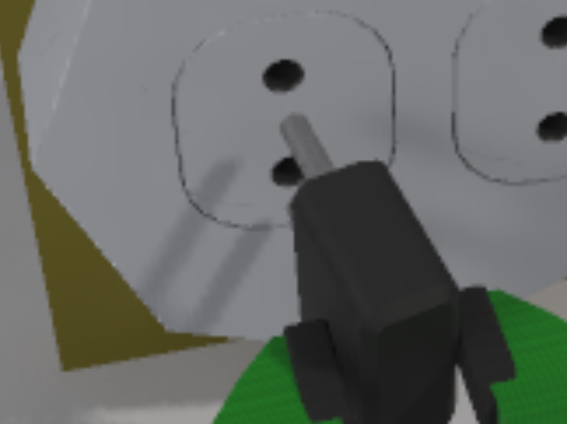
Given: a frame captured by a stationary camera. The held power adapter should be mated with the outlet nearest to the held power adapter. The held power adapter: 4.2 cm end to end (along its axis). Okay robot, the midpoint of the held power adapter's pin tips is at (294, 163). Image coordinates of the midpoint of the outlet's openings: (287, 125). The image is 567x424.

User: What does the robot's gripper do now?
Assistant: Swing the held power adapter's tail end 11 deg to the left and 10 deg nearer to the camera, pivoting on its leading end. Twist it 2 deg clockwise, as seen from its tail end. Move the held power adapter 2.8 mm nearer to the camera. Then guide it straight in.
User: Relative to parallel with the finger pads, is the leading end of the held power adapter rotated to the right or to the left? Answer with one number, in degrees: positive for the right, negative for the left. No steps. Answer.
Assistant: -12
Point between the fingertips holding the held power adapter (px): (386, 322)
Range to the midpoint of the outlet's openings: 28.0 cm
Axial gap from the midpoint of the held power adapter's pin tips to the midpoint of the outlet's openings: 5.6 mm
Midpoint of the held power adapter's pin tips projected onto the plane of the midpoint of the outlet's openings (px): (287, 139)
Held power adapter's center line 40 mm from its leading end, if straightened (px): (350, 358)
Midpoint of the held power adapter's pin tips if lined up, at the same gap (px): (293, 149)
